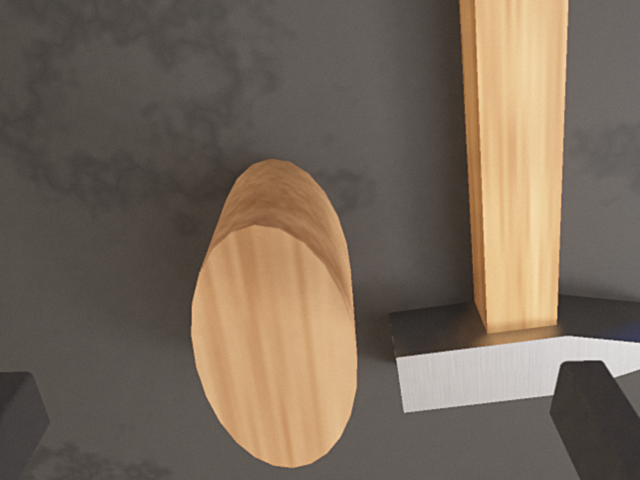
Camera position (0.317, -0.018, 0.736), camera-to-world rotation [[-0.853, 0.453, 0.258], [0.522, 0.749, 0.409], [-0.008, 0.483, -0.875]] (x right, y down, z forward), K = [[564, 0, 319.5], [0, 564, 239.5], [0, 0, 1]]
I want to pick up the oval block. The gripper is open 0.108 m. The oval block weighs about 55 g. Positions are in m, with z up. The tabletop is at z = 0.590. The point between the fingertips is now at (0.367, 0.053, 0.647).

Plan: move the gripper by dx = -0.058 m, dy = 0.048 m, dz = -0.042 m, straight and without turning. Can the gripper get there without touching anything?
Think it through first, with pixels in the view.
Path of the gripper's tip: (295, 392) to (565, 315)
Height above the table: 0.057 m to 0.015 m
After 0.037 m, a finger hits the oval block at (205, 338).
Answer: No
